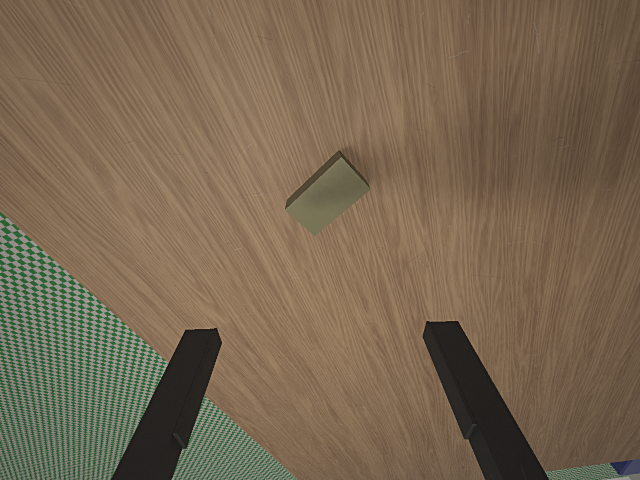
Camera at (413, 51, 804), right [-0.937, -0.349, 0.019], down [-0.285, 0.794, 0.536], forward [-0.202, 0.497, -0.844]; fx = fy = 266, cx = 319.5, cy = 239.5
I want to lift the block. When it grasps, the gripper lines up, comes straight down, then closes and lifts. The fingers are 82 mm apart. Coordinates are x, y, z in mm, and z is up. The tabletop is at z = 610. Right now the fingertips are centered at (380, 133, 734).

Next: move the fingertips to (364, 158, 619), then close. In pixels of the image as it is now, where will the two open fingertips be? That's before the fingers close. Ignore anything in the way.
(276, 241) and (375, 238)

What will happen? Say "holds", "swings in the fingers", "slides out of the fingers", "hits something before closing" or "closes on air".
closes on air

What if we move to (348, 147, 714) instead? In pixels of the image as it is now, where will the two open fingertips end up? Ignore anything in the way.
(290, 333) and (449, 328)

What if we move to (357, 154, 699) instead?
(273, 316) and (417, 311)
